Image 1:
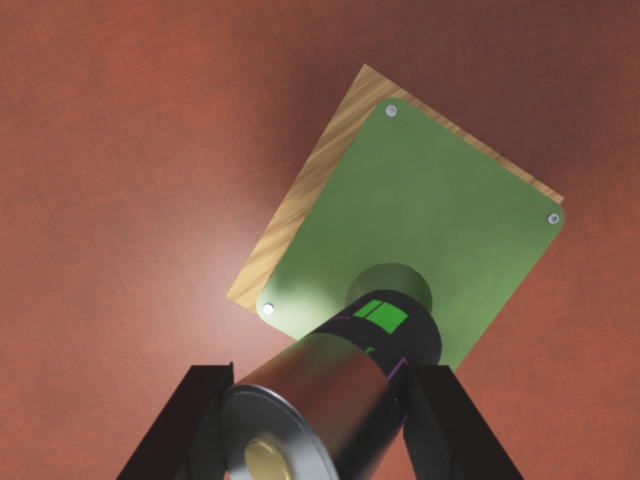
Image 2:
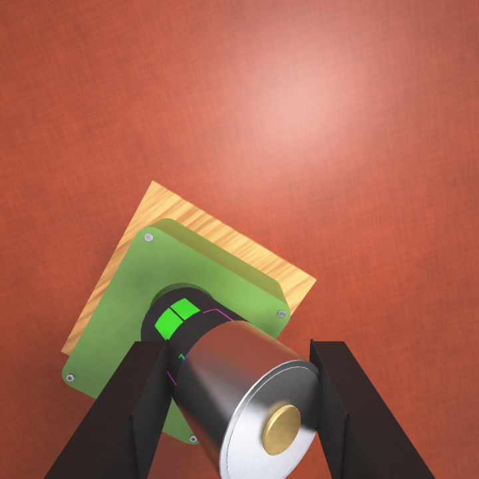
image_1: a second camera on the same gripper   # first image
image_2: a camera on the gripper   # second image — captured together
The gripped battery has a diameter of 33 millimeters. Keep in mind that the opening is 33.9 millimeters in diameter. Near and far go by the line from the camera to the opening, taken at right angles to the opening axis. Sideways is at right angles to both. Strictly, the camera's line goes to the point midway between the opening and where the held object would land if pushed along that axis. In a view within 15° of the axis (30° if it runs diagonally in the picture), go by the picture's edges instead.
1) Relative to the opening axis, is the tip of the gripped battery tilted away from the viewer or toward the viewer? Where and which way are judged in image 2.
away
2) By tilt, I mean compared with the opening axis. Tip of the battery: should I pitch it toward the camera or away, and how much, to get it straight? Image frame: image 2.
Toward, 17°
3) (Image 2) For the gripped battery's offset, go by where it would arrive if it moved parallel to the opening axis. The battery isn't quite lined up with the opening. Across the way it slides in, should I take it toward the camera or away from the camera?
away
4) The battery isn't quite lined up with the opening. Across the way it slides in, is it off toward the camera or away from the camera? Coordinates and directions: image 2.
toward
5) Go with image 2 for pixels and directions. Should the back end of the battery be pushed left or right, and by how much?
Left, 30°
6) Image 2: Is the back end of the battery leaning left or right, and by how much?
Right, 30°
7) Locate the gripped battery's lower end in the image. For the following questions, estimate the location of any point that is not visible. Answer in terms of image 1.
[392, 335]
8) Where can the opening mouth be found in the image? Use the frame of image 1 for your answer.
[388, 305]
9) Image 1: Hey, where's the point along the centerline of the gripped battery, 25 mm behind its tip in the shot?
[357, 372]
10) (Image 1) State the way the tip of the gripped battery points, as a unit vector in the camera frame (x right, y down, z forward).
[0.56, -0.18, 0.81]
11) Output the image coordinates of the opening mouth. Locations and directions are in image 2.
[184, 315]
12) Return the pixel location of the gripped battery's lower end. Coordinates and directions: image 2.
[180, 325]
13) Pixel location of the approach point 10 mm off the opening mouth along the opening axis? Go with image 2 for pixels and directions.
[179, 326]
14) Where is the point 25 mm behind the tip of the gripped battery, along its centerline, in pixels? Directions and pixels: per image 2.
[208, 354]
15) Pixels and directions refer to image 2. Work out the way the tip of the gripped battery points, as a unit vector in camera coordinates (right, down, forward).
[-0.56, -0.14, 0.82]
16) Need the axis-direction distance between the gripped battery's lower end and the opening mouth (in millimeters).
16.5 mm
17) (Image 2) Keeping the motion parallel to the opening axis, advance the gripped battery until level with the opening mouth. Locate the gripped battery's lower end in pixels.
[188, 307]
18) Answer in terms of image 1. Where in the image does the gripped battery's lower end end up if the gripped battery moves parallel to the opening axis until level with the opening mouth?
[383, 316]
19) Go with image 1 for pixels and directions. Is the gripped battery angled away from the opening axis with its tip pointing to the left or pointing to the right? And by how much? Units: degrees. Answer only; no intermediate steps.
right, 31 deg
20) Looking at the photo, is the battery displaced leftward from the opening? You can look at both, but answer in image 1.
Yes
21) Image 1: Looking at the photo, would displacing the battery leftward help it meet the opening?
No
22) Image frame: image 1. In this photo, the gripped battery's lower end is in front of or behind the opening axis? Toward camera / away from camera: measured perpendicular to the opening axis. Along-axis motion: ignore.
behind
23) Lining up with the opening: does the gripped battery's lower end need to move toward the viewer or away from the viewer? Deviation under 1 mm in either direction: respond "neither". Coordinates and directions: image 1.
toward
